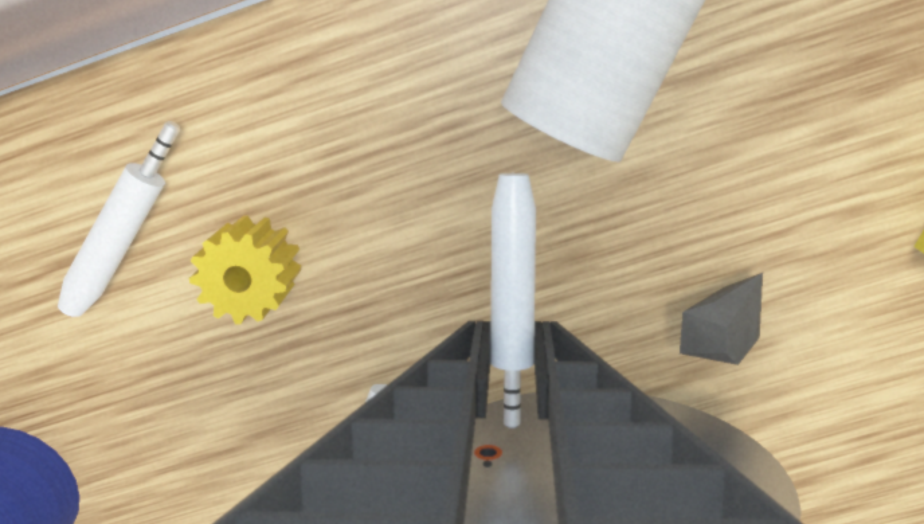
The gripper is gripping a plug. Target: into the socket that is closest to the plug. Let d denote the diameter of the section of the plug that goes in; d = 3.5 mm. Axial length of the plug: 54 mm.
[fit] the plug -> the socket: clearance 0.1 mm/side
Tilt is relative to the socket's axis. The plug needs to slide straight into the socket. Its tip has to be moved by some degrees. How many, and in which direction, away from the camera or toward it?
6 degrees, away from the camera.
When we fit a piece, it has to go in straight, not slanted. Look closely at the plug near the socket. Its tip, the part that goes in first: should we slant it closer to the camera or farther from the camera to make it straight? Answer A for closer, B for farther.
B
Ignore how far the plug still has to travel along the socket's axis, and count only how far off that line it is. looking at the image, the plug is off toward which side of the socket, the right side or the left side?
the right side
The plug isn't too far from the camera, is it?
Yes, it is.
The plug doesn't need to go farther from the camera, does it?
No, it doesn't.
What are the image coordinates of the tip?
[511, 425]
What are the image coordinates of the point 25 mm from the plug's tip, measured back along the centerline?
[512, 312]
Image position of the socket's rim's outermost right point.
[497, 452]
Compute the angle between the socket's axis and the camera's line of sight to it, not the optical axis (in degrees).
59
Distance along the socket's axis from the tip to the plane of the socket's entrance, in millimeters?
4.7 mm
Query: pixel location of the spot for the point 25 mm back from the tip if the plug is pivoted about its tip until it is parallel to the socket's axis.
[512, 316]
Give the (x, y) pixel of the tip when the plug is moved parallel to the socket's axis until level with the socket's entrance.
[511, 445]
